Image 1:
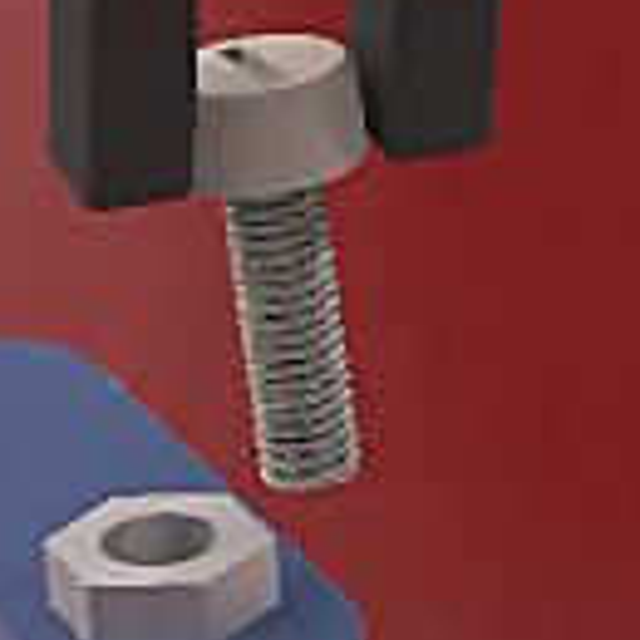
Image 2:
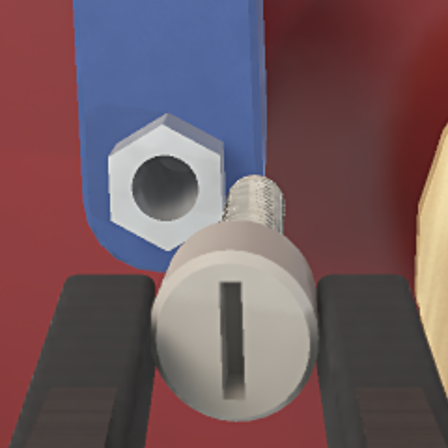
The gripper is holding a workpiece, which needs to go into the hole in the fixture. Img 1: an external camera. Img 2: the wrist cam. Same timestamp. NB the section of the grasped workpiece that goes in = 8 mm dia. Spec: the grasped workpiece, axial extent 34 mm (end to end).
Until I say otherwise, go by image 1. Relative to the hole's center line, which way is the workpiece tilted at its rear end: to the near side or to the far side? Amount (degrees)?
3 deg to the far side
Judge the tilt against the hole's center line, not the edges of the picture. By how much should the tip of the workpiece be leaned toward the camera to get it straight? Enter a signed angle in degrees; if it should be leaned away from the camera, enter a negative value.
-3°
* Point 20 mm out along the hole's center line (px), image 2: [137, 260]
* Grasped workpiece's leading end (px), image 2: [255, 203]
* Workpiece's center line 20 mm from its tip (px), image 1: [277, 231]
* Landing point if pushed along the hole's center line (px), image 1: [314, 506]
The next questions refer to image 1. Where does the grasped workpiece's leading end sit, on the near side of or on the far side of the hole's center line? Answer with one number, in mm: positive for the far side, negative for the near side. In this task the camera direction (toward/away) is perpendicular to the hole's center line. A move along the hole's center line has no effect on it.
3.6
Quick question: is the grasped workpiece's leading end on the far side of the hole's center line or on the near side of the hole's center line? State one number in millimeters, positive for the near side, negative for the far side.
-3.6
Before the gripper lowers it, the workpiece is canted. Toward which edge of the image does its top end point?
Left
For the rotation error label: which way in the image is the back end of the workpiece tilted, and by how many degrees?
Left, 3°
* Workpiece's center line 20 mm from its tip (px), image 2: [244, 270]
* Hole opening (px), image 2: [165, 188]
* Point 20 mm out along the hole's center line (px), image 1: [136, 302]
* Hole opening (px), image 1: [159, 539]
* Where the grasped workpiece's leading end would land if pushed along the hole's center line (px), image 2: [256, 194]
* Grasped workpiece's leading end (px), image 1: [311, 471]
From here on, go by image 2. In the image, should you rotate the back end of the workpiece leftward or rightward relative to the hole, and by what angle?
Rightward, 3°
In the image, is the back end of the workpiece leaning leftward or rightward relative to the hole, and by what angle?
Leftward, 3°
